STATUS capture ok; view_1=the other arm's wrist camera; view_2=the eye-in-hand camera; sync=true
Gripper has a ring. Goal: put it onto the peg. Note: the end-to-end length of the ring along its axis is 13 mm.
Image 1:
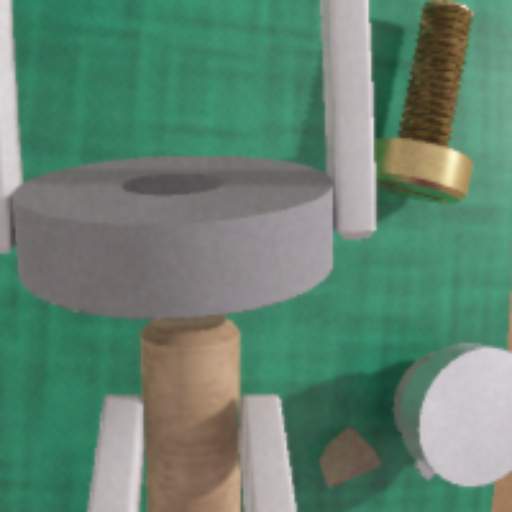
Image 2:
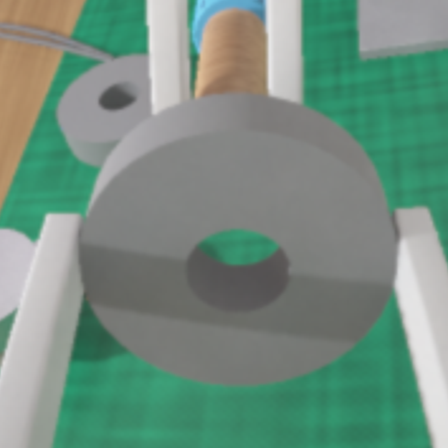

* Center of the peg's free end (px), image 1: [189, 320]
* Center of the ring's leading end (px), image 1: [175, 263]
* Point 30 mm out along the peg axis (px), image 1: [184, 137]
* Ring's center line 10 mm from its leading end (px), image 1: [173, 204]
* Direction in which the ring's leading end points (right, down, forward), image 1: [0.04, 0.99, 0.16]
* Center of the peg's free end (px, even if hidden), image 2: [228, 186]
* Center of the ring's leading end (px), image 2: [238, 226]
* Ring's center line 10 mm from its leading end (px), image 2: [238, 259]
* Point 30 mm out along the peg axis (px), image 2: [222, 299]
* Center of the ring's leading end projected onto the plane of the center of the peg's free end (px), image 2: [239, 195]
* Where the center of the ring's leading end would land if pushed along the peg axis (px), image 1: [177, 317]
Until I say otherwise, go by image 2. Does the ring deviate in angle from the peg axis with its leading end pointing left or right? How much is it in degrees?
Left, 0.4 degrees
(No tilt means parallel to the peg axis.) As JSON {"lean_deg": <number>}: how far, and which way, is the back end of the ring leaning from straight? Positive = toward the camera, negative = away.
{"lean_deg": 4.2}
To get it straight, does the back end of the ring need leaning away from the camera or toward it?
Away from the camera
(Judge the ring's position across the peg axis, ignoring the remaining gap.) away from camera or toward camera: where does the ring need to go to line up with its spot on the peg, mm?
toward camera, 1.8 mm
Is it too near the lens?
No
